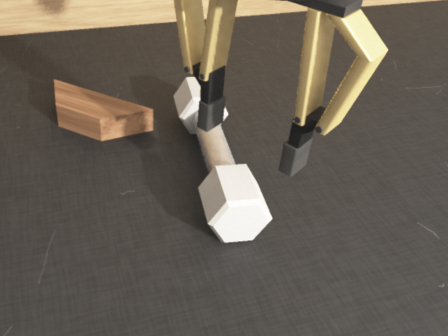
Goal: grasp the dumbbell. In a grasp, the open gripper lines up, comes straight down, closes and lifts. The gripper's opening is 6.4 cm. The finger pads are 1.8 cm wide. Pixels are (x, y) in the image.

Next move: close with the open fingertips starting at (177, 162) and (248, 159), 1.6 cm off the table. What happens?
It's held firmly, and lifts cleanly.
